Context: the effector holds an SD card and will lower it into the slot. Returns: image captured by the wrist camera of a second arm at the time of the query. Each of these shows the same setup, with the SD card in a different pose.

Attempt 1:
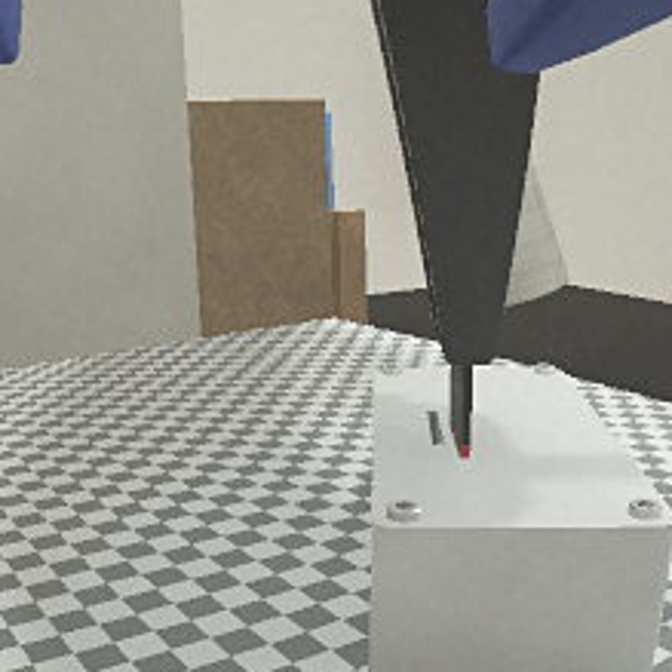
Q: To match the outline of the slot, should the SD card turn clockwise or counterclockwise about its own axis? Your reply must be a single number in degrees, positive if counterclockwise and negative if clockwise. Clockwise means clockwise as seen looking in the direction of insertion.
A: -1
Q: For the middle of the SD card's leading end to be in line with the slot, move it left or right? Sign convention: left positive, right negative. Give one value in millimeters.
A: 5
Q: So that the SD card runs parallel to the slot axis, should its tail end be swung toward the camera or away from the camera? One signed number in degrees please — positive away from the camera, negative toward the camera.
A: -1
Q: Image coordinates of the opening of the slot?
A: (435, 427)
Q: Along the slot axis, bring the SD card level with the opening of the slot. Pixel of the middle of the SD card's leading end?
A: (458, 446)
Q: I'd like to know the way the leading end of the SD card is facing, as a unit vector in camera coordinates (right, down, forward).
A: [0.05, 0.96, 0.28]

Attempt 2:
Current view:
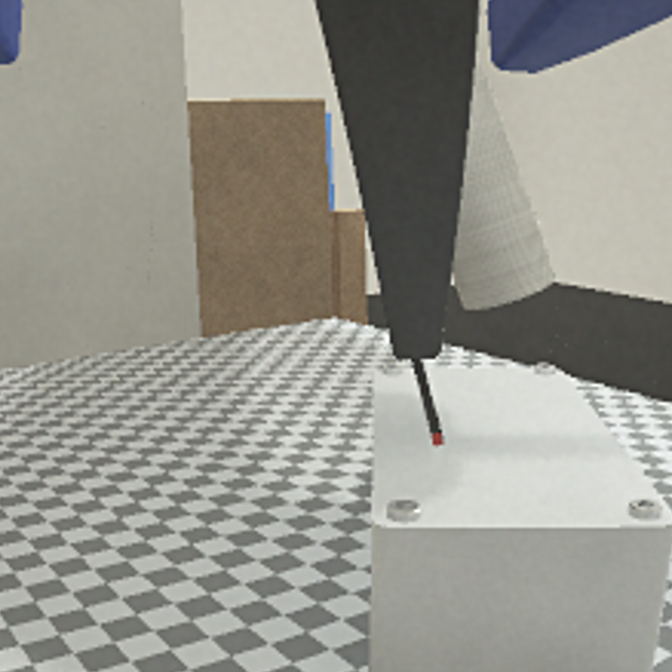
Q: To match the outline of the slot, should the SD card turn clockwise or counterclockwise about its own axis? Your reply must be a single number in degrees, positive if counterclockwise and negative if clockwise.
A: 0
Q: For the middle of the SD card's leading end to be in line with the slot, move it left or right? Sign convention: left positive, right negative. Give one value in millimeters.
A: 0
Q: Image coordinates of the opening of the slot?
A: (435, 427)
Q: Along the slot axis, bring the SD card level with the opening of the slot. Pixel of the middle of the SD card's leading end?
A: (435, 430)
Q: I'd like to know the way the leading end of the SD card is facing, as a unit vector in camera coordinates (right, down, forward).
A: [0.30, 0.92, 0.23]

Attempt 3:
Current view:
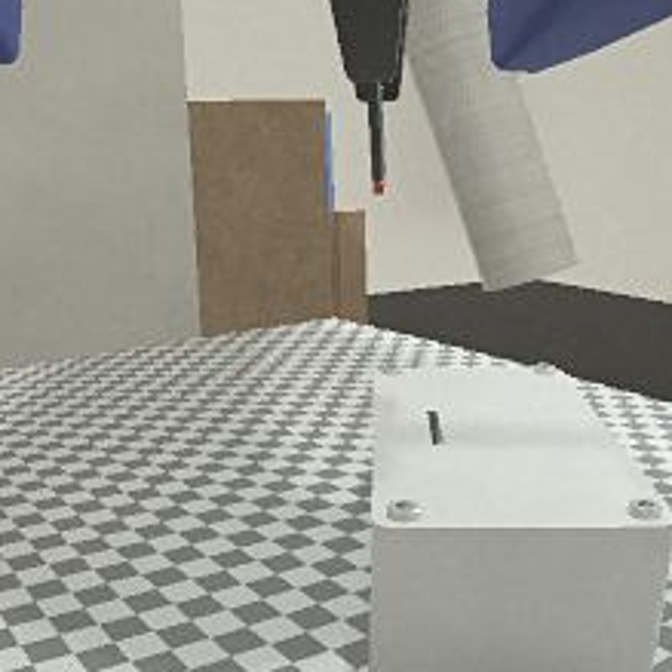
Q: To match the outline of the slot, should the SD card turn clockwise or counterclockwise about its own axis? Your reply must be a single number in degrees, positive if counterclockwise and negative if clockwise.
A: 3
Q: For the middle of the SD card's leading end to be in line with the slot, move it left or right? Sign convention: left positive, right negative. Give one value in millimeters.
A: -12
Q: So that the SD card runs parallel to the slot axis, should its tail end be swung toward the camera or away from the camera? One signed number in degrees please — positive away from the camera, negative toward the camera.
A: 8
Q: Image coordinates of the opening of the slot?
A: (435, 427)
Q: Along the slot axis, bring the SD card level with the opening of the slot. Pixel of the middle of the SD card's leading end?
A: (384, 427)
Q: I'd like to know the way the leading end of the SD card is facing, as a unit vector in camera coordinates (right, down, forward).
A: [0.10, 0.90, 0.41]

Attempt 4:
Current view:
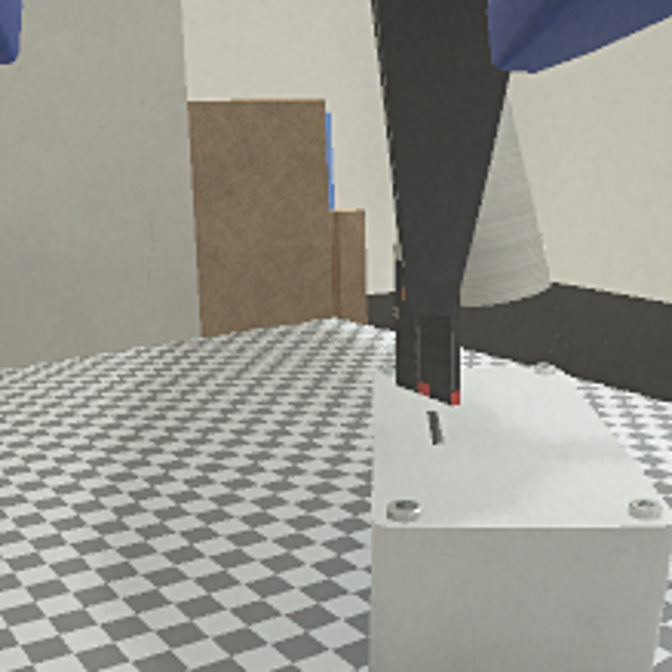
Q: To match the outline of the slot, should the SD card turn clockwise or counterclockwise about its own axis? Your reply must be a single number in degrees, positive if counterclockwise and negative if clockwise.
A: -27
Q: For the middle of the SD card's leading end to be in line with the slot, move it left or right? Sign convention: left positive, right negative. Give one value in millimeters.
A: -2
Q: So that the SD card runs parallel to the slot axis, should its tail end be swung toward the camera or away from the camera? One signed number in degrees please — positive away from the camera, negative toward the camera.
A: -3
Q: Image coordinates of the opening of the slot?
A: (435, 427)
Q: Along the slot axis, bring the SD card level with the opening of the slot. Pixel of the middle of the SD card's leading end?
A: (425, 434)
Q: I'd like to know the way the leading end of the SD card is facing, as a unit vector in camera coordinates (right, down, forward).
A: [0.05, 0.97, 0.24]

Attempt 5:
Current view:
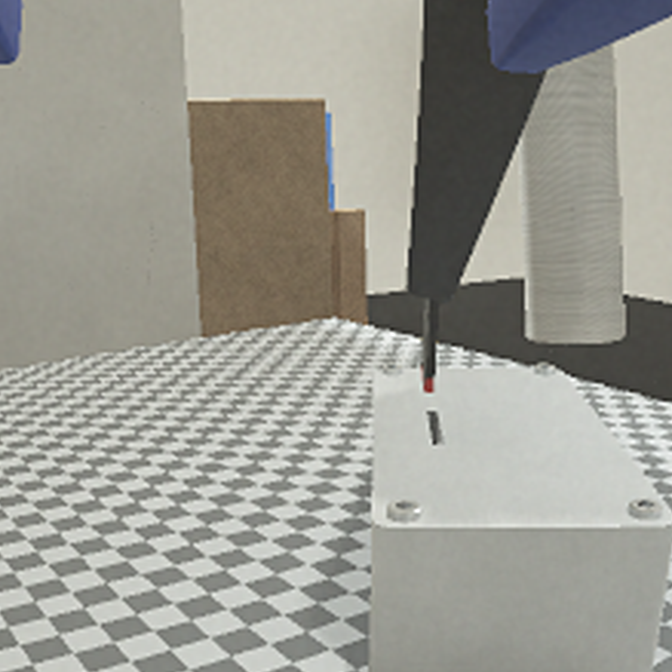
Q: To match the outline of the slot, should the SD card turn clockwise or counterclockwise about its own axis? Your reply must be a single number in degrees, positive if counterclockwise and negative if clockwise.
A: 1
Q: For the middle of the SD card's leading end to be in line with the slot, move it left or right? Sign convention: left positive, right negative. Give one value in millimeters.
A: -2
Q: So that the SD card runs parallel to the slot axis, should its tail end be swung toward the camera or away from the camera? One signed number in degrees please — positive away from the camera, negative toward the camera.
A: -1
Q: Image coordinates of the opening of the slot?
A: (435, 427)
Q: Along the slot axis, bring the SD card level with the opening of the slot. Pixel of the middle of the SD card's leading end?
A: (426, 427)
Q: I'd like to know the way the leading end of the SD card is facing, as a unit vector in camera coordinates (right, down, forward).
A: [-0.01, 0.96, 0.29]

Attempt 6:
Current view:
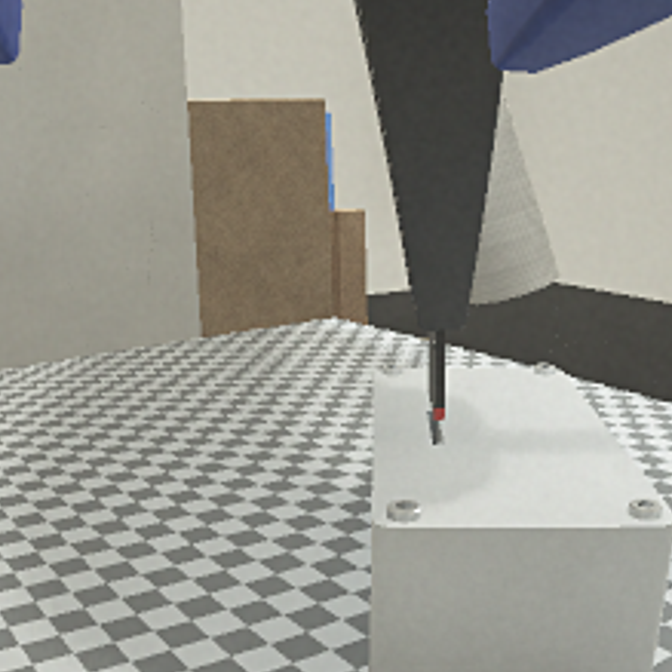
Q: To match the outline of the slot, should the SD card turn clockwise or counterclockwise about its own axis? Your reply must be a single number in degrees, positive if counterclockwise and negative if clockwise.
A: 0
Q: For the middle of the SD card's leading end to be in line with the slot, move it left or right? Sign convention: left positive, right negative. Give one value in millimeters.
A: 0
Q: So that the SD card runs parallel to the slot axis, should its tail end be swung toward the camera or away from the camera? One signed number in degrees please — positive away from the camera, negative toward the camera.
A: 0
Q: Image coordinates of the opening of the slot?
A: (435, 427)
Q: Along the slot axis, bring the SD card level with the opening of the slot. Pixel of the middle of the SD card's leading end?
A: (435, 427)
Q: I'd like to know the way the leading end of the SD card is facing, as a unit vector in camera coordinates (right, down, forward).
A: [0.06, 0.96, 0.29]

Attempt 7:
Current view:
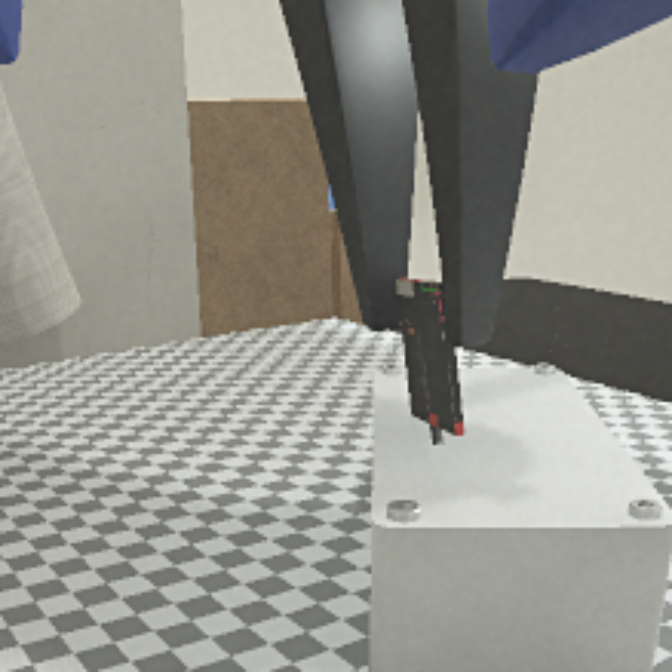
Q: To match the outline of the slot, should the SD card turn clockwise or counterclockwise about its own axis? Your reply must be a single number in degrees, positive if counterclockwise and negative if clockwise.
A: -21
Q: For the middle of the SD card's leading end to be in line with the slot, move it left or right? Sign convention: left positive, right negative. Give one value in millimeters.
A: 0
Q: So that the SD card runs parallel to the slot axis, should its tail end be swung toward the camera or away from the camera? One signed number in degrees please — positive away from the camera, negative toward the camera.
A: -2
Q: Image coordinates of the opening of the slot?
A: (435, 427)
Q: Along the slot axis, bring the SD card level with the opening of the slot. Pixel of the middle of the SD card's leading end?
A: (436, 430)
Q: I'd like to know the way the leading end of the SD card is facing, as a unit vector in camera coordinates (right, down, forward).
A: [0.16, 0.96, 0.22]

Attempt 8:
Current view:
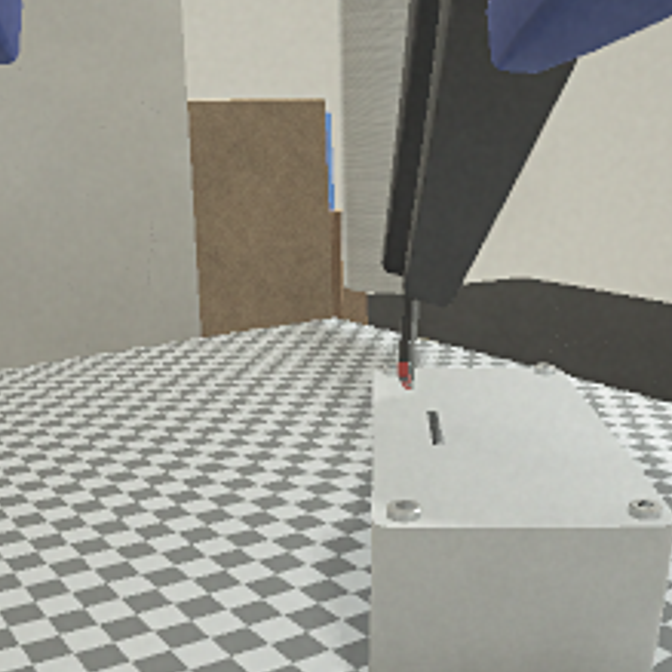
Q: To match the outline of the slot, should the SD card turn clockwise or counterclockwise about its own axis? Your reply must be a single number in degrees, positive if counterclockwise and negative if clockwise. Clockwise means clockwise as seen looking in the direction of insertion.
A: 6
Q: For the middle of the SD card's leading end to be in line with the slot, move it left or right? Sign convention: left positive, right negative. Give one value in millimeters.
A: -7
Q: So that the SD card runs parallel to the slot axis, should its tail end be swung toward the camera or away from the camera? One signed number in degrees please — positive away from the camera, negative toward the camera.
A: -20
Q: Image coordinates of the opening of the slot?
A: (435, 427)
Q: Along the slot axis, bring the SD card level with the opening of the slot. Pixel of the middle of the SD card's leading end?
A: (404, 447)
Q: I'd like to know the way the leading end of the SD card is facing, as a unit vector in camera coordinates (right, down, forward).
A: [-0.10, 0.99, -0.03]
